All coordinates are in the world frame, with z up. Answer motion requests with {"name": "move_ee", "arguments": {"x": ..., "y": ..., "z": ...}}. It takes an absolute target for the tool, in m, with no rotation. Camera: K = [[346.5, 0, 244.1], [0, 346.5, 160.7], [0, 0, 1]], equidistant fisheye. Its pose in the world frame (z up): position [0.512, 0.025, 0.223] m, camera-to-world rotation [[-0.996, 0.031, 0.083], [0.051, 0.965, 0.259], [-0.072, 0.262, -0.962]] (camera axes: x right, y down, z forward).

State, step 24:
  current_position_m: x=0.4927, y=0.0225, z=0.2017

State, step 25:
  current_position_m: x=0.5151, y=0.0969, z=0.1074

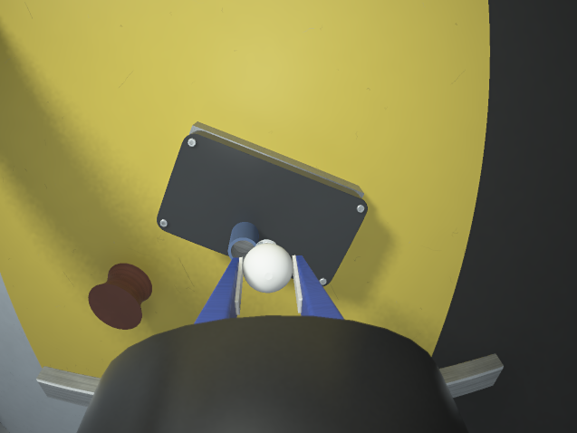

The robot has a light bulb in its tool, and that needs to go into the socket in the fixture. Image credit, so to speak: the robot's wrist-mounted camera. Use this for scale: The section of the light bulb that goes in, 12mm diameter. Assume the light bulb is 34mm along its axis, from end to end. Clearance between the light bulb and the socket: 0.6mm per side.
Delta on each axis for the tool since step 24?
x=0.0224, y=0.0744, z=-0.0943
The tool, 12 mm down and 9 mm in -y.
{"name": "move_ee", "arguments": {"x": 0.5151, "y": 0.0879, "z": 0.0954}}
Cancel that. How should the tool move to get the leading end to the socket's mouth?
{"name": "move_ee", "arguments": {"x": 0.5282, "y": 0.1108, "z": 0.0831}}
